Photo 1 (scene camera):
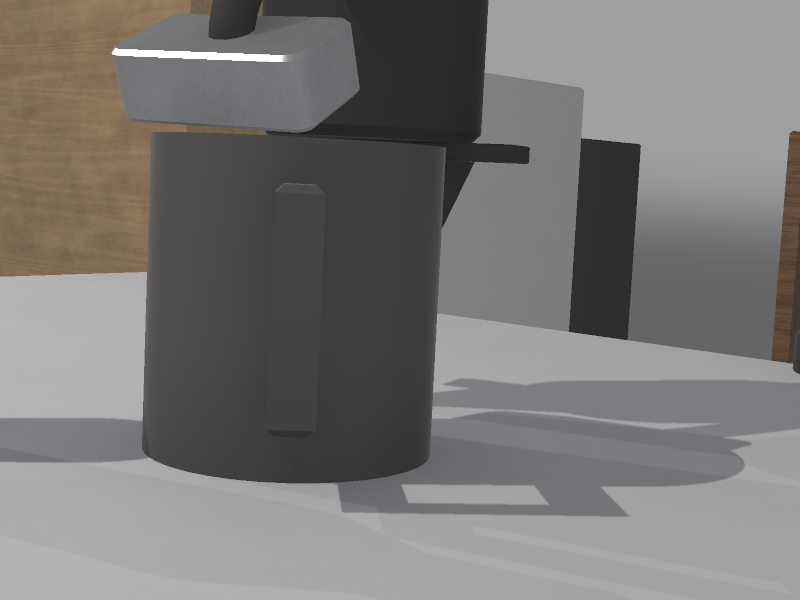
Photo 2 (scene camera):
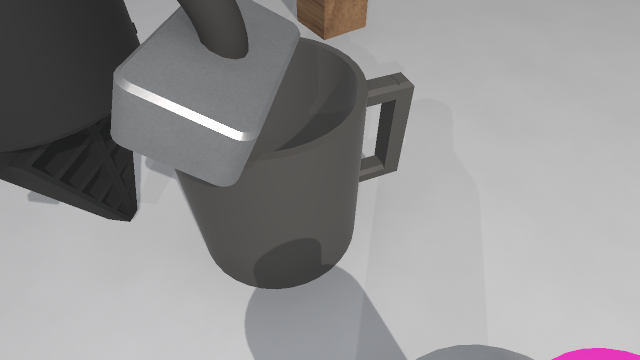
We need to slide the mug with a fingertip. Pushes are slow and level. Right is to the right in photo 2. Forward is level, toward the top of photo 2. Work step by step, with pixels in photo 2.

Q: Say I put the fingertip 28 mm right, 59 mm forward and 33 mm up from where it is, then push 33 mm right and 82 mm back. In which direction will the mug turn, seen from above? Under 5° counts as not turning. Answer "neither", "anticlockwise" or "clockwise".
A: Center of mass: [285, 172]
Path: [185, 97] to [215, 209]
Looking along the push, its line passes 37 mm right of the center of mass.
Pushing on the right turns it counterclockwise.
Answer: anticlockwise
